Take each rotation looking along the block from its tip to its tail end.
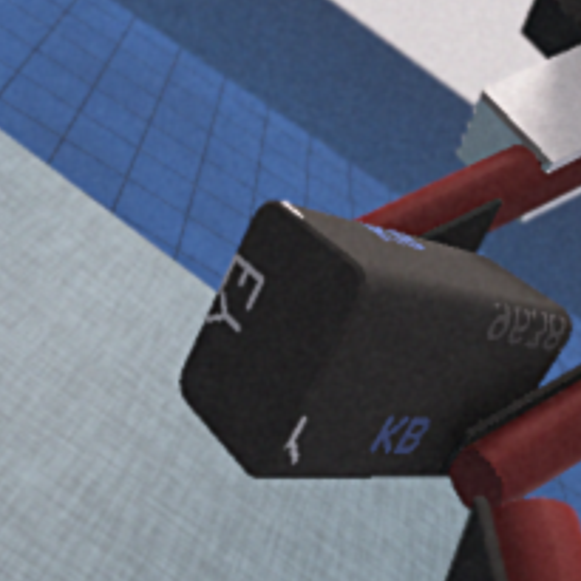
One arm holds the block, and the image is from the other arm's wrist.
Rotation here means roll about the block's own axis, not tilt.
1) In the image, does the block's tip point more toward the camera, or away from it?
toward
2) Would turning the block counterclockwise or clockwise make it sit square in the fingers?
clockwise
